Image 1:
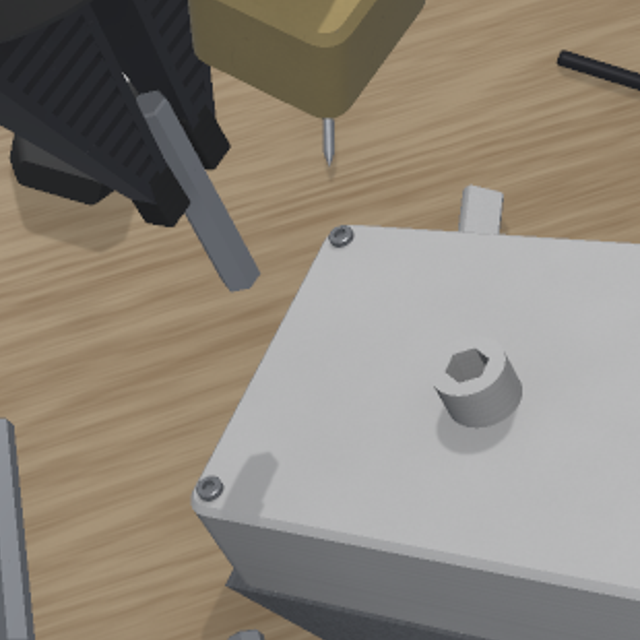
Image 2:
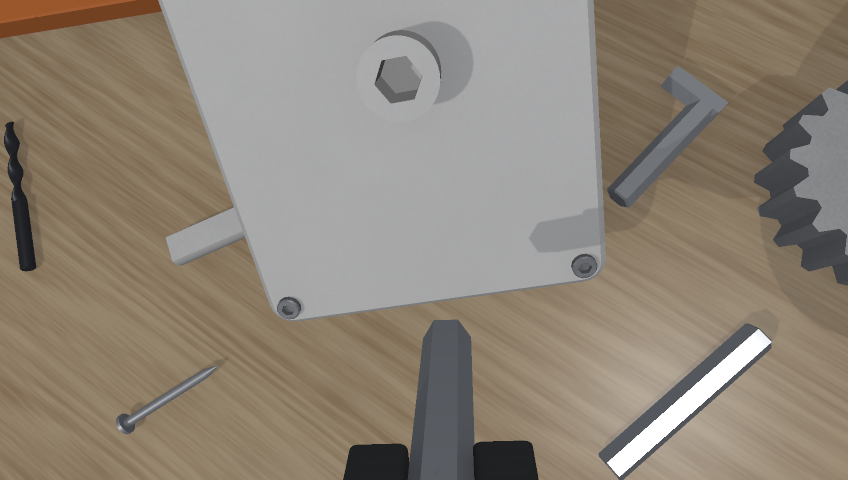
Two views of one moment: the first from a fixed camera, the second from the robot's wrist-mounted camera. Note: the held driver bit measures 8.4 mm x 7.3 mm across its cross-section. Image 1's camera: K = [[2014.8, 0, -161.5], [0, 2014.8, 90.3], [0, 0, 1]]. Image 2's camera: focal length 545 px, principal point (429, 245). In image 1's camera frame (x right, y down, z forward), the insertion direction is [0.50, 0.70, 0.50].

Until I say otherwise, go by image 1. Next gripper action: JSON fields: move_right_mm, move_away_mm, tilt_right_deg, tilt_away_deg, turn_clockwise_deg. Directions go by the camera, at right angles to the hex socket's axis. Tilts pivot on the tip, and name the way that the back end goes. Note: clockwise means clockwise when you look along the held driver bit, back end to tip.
{"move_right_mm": 30.2, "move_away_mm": -27.1, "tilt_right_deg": -2, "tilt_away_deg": 1, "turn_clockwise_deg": -7}
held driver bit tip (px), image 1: (242, 279)
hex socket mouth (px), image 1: (466, 365)
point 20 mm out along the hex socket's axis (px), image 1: (431, 299)
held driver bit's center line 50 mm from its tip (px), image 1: (148, 108)
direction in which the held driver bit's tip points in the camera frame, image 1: [0.47, 0.71, 0.53]
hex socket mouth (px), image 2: (398, 80)
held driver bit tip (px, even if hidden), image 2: (447, 336)
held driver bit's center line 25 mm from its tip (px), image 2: (442, 440)
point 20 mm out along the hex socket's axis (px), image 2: (387, 102)
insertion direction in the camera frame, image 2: [0.03, -0.44, 0.90]
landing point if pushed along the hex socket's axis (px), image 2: (447, 270)
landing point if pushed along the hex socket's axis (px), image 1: (287, 353)
